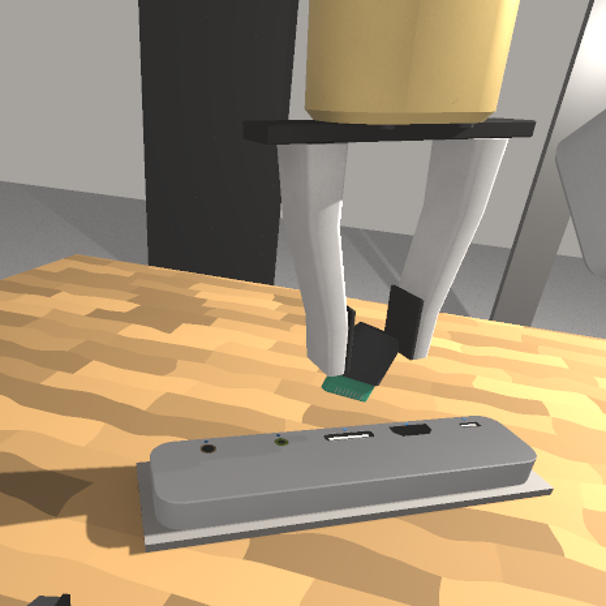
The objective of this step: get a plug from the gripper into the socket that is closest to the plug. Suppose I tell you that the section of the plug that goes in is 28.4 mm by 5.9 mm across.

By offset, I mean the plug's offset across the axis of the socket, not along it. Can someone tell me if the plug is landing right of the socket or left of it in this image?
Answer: It's landing left of it.

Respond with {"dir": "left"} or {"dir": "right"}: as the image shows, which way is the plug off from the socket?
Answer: {"dir": "left"}

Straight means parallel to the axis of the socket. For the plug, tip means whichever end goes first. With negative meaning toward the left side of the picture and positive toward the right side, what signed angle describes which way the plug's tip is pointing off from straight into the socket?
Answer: -18°

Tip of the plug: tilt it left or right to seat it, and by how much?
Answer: Right by 18°

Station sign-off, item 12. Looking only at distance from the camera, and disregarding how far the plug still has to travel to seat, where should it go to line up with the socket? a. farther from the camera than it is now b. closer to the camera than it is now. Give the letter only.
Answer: a

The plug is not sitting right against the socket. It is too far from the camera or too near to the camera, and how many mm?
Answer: Too near to the camera, by 3.7 mm.

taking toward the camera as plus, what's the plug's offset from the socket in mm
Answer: +3.7 mm

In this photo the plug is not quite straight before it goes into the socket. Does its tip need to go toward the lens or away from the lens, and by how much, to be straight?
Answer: Away from the lens, 11°
